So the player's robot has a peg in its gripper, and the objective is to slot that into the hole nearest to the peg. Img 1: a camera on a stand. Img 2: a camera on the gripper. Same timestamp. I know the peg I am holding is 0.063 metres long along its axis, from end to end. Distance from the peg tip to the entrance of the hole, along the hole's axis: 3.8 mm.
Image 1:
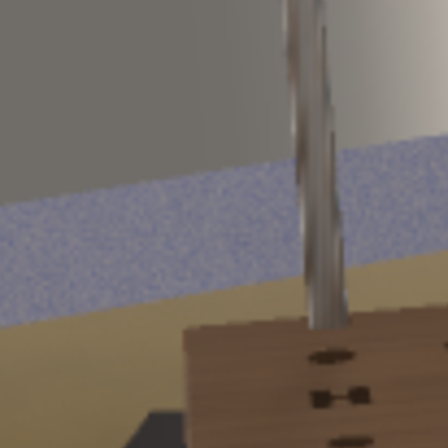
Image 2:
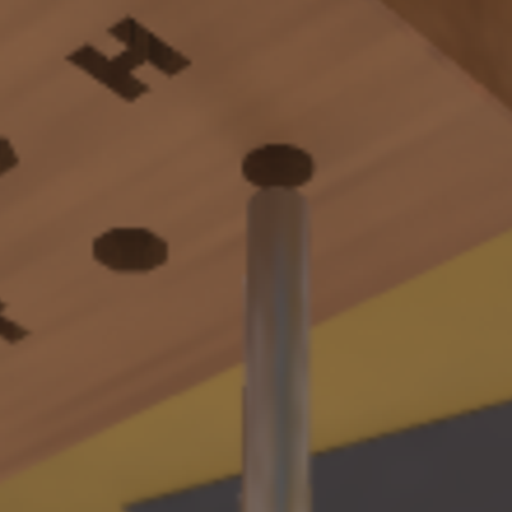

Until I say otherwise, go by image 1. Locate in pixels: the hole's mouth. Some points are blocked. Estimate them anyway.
(331, 356)
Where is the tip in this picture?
(329, 324)
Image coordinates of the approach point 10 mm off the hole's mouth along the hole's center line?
(324, 272)
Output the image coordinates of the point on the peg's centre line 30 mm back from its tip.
(307, 69)
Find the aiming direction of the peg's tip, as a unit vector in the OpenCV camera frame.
[0.10, 0.98, 0.18]
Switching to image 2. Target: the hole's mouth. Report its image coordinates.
(278, 167)
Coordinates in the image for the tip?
(277, 206)
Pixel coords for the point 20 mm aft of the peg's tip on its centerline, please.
(276, 432)
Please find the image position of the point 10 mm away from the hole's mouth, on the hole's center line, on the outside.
(277, 271)
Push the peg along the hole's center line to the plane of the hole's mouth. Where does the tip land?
(278, 167)
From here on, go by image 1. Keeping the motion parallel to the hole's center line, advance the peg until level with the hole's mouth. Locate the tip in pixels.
(331, 356)
